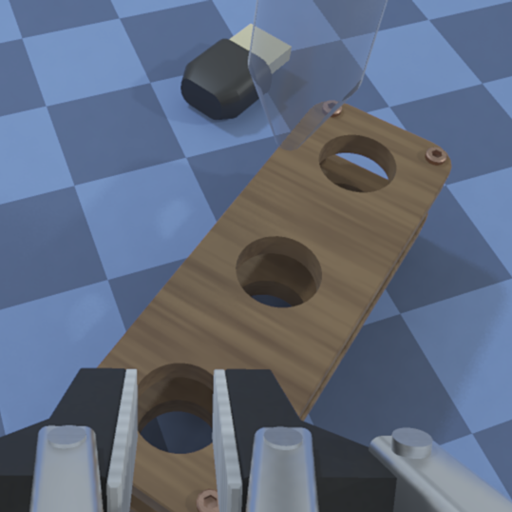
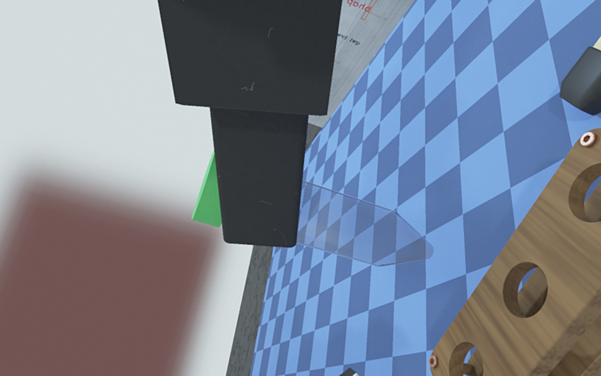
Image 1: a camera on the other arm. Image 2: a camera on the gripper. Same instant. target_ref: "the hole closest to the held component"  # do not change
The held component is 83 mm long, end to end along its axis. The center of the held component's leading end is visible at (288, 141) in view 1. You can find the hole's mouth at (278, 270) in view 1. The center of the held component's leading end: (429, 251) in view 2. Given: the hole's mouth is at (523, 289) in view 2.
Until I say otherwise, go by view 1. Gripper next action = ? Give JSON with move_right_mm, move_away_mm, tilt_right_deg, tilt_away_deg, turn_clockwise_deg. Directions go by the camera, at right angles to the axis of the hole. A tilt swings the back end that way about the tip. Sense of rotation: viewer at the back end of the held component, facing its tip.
{"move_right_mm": 4.2, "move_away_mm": -2.9, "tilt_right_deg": -1, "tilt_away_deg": -1, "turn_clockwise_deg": 0}

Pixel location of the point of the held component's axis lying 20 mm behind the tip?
(307, 58)

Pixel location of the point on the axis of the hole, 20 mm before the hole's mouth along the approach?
(291, 219)

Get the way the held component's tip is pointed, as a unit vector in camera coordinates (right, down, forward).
[-0.03, 0.55, 0.84]

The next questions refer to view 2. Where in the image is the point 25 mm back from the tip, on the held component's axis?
(368, 233)

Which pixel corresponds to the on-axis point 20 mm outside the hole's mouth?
(479, 276)

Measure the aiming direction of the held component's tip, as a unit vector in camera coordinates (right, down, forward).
[0.92, 0.30, 0.25]

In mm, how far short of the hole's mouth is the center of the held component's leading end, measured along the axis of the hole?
40.1 mm

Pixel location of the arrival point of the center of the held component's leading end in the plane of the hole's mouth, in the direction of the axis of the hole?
(518, 278)

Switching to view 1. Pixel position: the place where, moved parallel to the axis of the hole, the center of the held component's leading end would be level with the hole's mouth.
(264, 257)

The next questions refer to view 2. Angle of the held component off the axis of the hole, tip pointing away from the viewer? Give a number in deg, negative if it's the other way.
1
